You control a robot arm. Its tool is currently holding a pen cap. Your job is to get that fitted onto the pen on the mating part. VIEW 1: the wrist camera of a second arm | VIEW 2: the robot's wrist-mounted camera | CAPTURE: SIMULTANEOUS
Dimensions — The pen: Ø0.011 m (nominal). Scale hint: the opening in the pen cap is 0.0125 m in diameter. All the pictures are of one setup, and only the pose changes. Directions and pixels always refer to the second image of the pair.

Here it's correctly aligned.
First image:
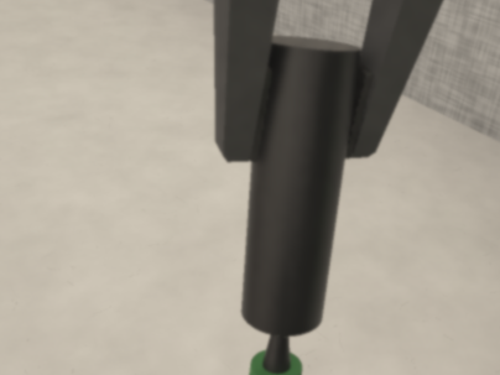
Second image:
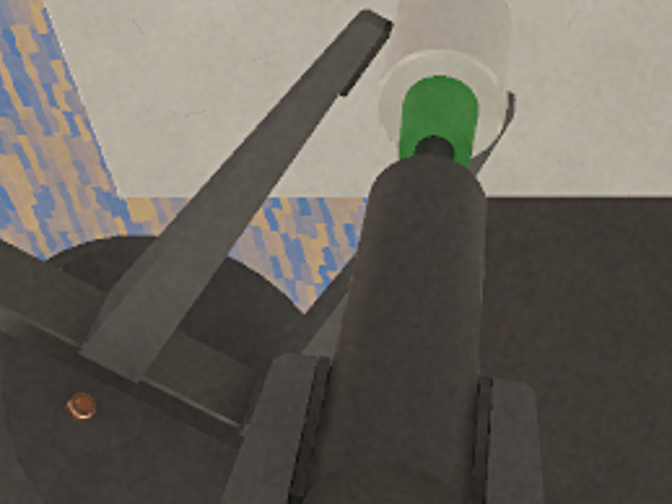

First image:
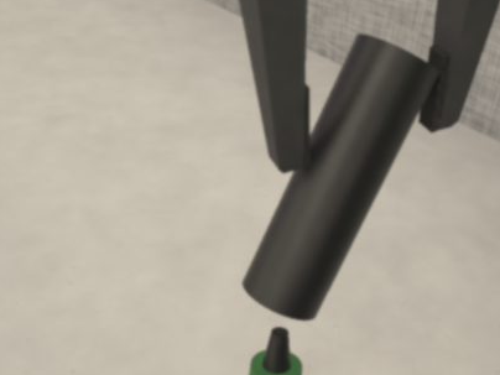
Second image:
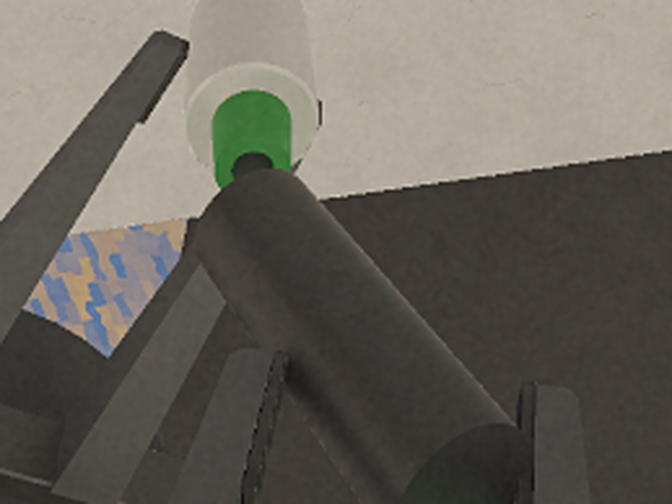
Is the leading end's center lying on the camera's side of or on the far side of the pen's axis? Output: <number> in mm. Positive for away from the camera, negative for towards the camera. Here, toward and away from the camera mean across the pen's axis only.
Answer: -1
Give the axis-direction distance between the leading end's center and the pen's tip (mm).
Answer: 6

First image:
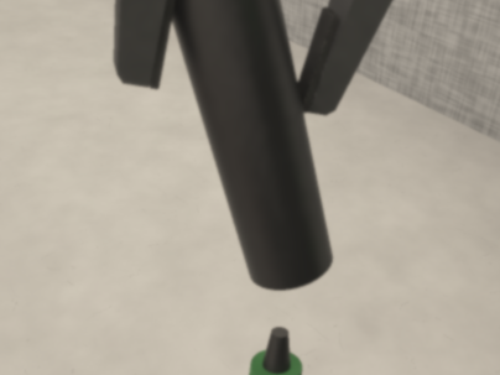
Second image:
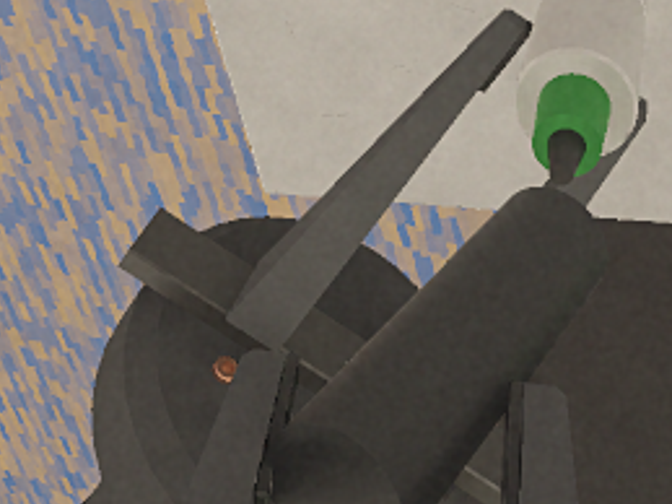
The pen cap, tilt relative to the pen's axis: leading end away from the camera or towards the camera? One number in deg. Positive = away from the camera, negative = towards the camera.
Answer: +1
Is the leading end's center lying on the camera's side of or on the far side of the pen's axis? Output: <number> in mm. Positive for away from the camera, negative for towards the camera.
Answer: 0
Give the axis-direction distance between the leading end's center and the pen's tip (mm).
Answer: 14
